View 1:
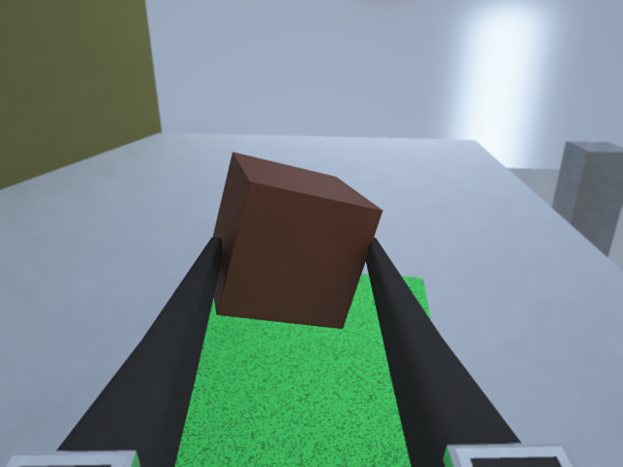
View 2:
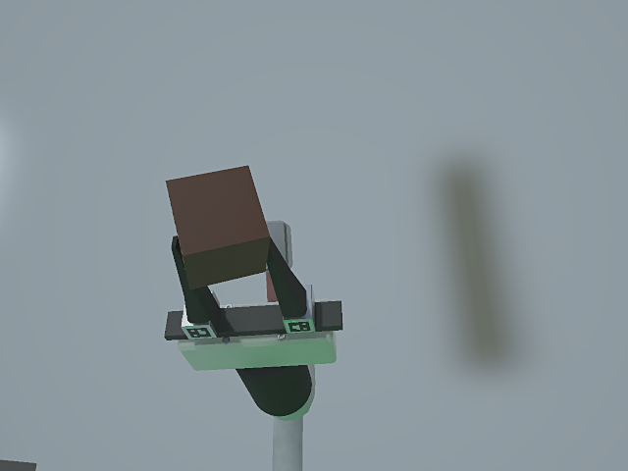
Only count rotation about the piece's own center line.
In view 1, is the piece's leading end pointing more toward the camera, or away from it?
Away
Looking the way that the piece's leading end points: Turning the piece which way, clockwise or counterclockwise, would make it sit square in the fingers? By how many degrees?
Counterclockwise, 16 degrees
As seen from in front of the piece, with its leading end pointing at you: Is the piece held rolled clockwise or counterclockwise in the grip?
Counterclockwise
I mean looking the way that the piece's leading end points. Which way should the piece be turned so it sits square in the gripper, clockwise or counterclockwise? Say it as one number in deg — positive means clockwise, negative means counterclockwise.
-16
